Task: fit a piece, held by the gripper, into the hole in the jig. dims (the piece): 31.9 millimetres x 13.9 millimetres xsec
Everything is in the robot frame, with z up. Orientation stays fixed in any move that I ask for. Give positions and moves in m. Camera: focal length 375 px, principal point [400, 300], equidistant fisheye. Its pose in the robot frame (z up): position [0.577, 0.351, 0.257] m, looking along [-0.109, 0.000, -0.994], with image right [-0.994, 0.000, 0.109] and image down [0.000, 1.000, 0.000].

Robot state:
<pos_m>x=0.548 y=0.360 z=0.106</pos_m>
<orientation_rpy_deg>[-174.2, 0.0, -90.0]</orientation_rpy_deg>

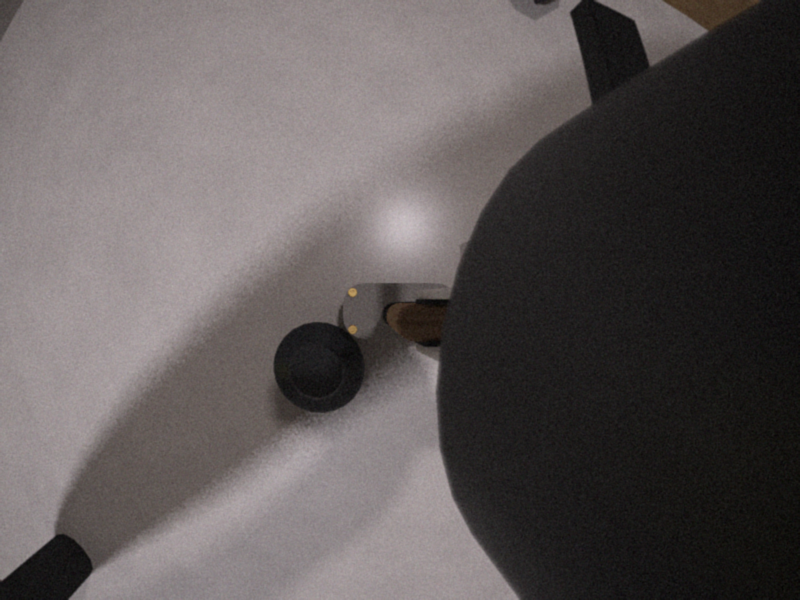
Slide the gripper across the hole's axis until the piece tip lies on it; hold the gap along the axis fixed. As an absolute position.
x=0.548 y=0.360 z=0.106
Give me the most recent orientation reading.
[-174.2, 0.0, -90.0]
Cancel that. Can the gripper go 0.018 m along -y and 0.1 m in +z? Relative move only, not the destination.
x=0.000 y=-0.018 z=0.100
